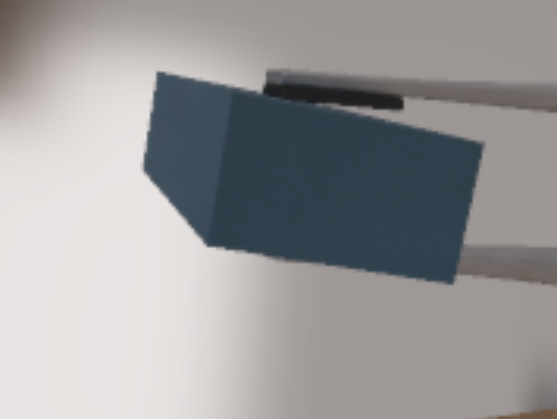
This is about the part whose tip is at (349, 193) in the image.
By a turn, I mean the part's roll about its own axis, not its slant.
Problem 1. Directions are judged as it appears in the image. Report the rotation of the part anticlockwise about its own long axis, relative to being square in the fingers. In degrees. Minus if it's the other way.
-6
